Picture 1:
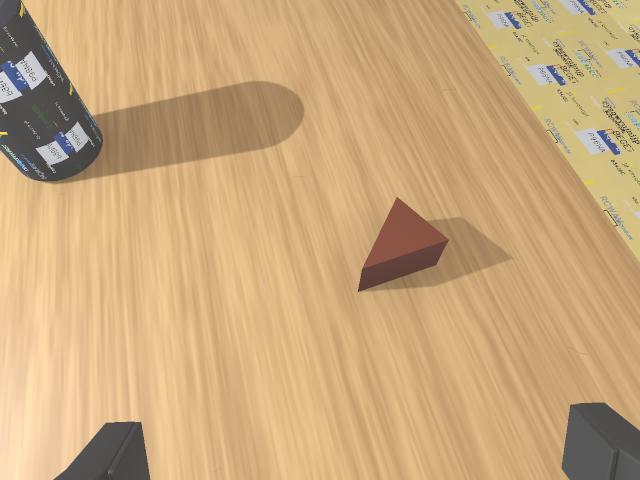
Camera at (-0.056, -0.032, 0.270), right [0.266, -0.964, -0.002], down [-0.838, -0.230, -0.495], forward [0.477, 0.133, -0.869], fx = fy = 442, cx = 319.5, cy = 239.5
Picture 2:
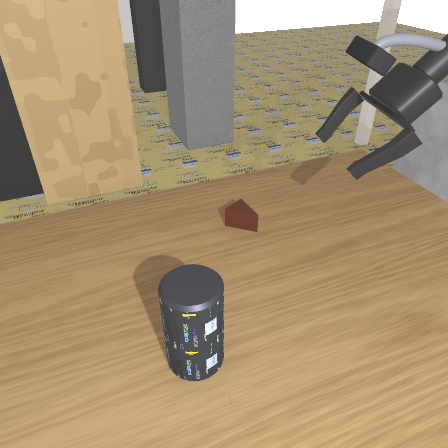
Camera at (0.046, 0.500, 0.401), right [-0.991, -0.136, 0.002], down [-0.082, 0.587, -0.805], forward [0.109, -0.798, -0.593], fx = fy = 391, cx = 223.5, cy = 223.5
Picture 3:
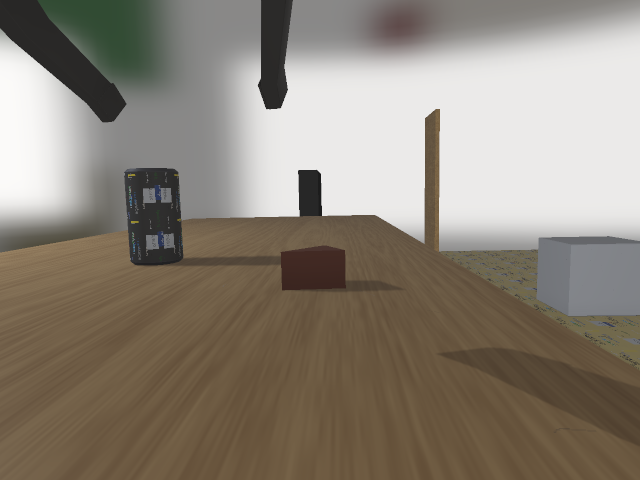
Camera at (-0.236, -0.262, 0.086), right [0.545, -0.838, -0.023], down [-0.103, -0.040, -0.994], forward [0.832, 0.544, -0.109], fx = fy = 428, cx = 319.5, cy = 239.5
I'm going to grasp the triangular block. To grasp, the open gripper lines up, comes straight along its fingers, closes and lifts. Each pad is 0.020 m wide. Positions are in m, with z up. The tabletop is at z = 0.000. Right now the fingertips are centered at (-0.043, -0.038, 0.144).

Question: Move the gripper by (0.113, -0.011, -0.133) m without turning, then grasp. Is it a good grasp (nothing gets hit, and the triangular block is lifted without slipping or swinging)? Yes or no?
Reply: Yes

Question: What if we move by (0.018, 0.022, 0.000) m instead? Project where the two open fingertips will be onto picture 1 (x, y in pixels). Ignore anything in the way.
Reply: (102, 364) and (484, 349)

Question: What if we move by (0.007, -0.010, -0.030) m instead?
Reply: (216, 447) and (551, 433)
